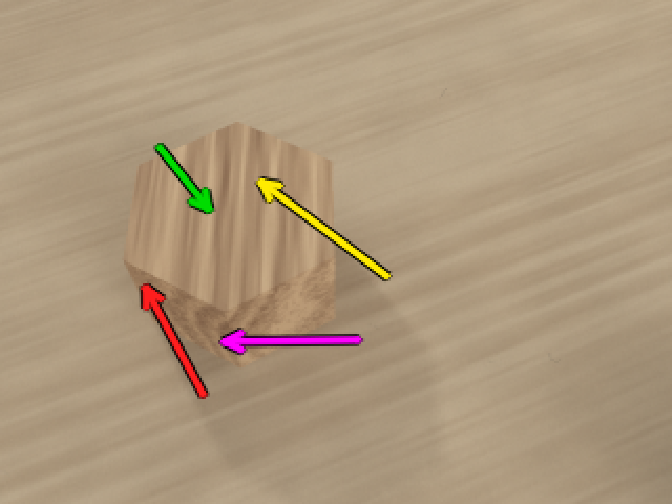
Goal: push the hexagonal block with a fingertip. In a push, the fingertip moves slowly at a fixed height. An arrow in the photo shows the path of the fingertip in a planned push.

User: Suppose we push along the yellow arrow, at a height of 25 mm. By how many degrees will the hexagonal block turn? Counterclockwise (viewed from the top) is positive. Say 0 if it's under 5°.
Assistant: 23

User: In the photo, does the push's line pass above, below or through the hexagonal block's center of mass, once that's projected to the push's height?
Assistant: Above it

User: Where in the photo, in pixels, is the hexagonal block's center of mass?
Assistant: (239, 244)

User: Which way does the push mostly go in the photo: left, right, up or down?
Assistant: left
